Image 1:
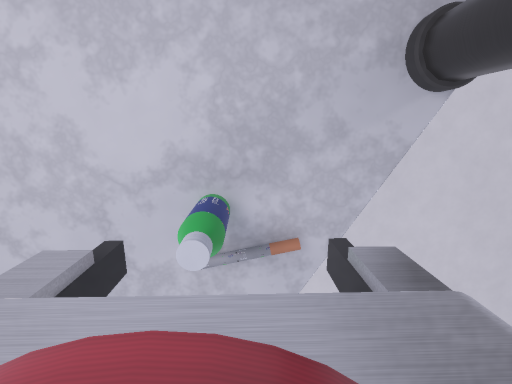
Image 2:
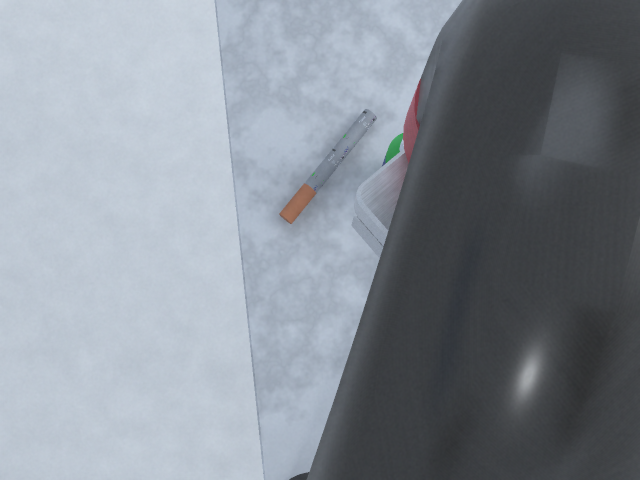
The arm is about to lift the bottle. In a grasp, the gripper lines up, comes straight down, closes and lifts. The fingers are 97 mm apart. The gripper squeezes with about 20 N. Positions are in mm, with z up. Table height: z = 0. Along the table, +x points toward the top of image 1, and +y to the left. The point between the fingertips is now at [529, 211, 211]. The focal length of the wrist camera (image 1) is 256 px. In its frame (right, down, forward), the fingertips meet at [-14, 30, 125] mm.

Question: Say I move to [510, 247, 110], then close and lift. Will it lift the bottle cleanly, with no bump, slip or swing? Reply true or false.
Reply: false

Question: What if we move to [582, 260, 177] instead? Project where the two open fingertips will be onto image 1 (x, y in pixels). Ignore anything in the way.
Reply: [56, 141] and [230, 141]

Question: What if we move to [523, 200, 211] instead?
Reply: [150, 264] and [347, 262]

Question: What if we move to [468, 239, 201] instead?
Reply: [97, 346] and [267, 342]

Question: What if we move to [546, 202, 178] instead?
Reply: [164, 202] and [326, 201]

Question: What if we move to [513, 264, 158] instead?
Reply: [87, 242] and [228, 240]

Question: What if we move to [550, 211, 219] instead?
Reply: [112, 218] and [335, 216]
